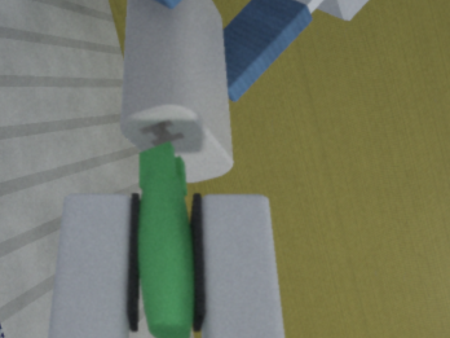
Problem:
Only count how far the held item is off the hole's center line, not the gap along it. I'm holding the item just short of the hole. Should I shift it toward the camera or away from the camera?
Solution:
I should shift it toward the camera.
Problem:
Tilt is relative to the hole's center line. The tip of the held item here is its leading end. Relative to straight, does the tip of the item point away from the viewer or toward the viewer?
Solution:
away
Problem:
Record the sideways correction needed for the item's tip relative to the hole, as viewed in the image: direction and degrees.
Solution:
Right, 2°
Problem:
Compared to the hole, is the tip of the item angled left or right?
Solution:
Left.
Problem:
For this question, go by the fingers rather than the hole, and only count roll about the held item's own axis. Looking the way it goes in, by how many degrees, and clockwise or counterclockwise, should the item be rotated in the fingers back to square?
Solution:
It should be rotated 27° clockwise back to square.
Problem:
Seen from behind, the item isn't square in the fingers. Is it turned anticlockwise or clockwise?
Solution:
anticlockwise
